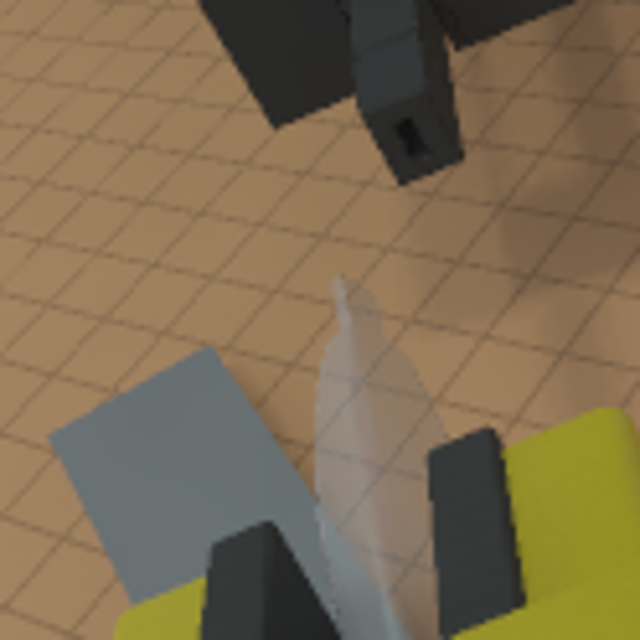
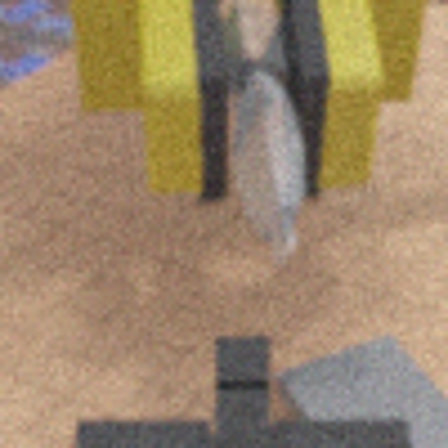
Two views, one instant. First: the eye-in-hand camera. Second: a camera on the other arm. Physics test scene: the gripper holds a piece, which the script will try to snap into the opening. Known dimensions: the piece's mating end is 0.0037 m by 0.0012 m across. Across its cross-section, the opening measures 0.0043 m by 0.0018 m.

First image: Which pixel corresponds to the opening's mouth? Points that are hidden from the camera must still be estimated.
[412, 139]

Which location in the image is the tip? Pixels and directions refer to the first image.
[354, 288]

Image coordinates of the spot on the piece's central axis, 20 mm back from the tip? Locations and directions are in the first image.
[386, 453]

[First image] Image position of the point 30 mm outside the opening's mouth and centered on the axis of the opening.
[438, 354]

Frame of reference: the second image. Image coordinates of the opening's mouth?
[243, 364]

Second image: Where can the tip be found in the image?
[286, 256]

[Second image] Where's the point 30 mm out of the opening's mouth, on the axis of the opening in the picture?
[243, 233]

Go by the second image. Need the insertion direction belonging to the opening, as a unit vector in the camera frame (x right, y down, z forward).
[0.00, 0.67, -0.74]

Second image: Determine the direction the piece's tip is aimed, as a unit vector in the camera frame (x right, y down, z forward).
[0.08, 0.66, -0.75]

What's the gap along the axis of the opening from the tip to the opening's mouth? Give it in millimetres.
20.8 mm

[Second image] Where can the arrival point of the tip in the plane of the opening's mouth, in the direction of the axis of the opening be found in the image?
[290, 350]

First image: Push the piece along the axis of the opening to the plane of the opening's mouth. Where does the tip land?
[344, 145]

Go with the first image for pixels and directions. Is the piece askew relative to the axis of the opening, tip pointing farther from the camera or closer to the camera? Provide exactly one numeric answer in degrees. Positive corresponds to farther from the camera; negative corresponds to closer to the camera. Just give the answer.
1

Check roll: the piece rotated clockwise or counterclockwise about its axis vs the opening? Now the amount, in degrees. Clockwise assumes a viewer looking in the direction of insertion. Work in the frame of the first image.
Hard to tell from this view: somewhere between 14 degrees counterclockwise and 48 degrees counterclockwise. A closer look or another angle would help.

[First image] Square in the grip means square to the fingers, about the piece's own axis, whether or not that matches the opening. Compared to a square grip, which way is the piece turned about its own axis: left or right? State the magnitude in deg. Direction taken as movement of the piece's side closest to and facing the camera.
Can't tell exactly from this view: somewhere between 37 degrees left and 2 degrees left. I'd look again from closer, or from another side.

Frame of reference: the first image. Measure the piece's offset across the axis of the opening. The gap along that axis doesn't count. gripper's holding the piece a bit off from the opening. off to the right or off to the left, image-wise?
to the left

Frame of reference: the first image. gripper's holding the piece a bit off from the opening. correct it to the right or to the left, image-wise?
to the right

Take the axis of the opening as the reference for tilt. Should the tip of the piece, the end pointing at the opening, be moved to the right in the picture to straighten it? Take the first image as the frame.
Yes

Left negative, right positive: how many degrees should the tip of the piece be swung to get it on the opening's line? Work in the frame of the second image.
-4°
